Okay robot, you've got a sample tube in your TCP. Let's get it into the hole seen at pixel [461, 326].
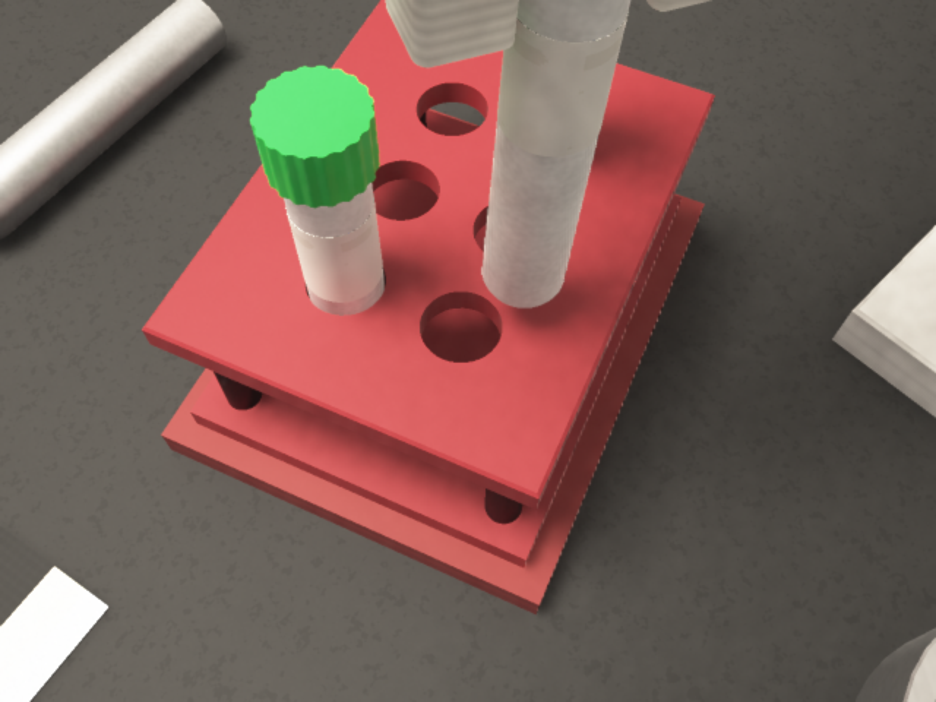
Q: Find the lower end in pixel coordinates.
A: [522, 277]
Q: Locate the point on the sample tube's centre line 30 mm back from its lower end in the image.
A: [555, 79]
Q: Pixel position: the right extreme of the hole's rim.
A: [502, 328]
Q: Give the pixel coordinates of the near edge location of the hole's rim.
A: [458, 362]
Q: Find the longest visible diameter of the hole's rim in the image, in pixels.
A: 83 px
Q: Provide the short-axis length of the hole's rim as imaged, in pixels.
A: 71 px
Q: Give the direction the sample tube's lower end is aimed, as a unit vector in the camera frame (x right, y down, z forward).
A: [-0.04, 0.50, 0.87]
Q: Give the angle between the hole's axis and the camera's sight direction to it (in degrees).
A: 31°
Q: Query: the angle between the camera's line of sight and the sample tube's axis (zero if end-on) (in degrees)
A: 35°
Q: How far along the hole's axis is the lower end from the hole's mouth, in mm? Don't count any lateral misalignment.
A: 6.4 mm
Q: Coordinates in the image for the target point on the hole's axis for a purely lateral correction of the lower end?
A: [461, 297]
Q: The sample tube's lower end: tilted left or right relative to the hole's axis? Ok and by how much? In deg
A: Left, 2°
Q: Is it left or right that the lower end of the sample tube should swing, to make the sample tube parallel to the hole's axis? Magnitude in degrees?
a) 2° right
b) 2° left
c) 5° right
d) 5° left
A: a
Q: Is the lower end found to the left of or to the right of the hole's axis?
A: Right
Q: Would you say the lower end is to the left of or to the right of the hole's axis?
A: Right
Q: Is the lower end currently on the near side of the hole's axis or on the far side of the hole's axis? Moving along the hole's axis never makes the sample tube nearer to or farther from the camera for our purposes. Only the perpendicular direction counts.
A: Far side
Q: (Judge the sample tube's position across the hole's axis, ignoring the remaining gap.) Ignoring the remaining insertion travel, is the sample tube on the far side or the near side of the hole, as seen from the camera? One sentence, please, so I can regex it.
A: It is on the far side.
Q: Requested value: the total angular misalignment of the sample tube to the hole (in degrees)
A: 2°
